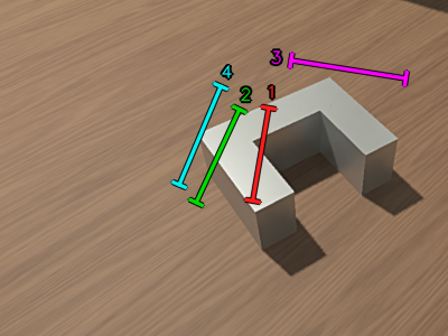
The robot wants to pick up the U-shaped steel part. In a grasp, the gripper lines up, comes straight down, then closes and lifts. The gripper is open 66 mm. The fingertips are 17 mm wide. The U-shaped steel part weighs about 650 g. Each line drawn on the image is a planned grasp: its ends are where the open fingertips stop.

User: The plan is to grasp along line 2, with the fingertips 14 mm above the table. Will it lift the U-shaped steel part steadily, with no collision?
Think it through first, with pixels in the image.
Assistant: Open fingertips: (196, 202) and (239, 109)
Way in: clear.
The fingers overlap it by 16 mm from their tips.
They meet a corner or a slope.
That's too steep for friction to hold.
Answer: No.
